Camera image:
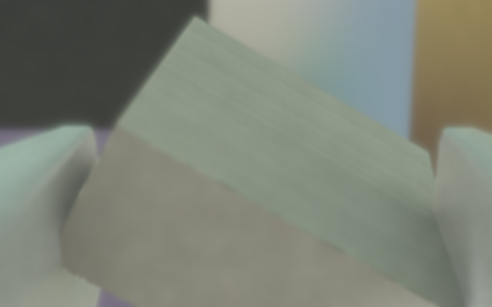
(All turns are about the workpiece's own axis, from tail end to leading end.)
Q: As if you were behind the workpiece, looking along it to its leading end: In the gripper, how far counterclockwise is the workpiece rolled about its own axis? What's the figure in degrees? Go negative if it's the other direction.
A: -30
